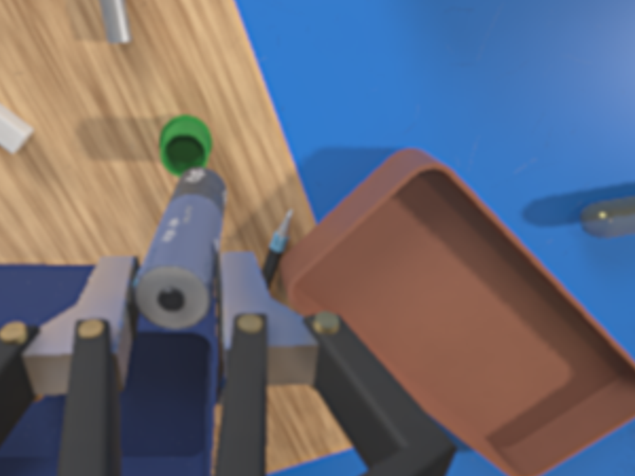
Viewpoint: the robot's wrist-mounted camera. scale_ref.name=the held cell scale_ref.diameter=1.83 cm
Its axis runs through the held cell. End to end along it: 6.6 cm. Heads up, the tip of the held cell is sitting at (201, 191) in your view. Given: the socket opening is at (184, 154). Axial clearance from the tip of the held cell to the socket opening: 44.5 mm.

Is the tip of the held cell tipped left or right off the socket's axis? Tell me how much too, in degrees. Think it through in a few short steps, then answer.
Tip at (201, 191)
50 mm back along its center line: (181, 264)
If it were straight, that would be at (201, 263)
The difference has a component of 20.7 px left
At about 3.93 px/mm, that's 20.7 / 3.93 = 5.3 mm
Its rear end leans asin(5.3 / 50) = 6° that way, so its tip points right
=> 6° right
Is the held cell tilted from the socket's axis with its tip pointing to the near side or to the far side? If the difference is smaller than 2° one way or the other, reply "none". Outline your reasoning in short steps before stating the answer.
Tip at (201, 191)
50 mm back along its center line: (181, 264)
If it were straight, that would be at (201, 263)
The difference has a component of 2.3 px to the far side
At about 3.41 px/mm, that's 2.3 / 3.41 = 0.7 mm
Its rear end leans asin(0.7 / 50) = 1° that way, so its tip points to the near side
=> none
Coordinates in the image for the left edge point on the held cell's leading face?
(175, 189)
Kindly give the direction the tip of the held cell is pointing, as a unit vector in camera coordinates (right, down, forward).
[0.08, -0.41, 0.91]
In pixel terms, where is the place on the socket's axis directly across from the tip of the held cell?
(180, 191)
